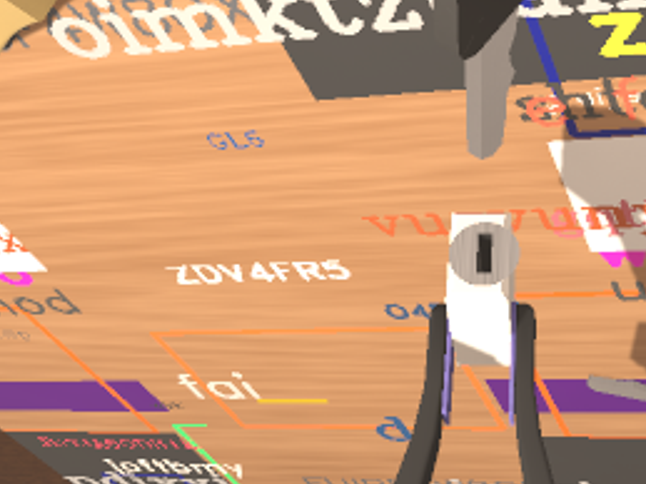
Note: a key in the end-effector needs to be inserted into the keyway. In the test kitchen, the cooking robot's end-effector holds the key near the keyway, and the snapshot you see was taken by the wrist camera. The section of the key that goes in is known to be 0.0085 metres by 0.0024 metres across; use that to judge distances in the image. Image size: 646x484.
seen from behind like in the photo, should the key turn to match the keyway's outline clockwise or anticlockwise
anticlockwise

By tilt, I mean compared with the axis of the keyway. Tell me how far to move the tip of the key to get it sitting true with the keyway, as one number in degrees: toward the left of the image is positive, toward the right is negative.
-3°

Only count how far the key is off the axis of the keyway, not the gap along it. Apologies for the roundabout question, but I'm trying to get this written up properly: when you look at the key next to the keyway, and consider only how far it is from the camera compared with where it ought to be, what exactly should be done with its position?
Move it farther from the camera

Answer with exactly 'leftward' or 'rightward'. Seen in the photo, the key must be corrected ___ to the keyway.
leftward

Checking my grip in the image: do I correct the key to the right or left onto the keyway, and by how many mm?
Left, 2.9 mm

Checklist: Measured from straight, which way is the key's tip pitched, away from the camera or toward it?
The tip is pitched 3° away from the camera.

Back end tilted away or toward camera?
toward

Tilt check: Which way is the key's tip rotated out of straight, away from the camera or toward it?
The tip is rotated 3° away from the camera.
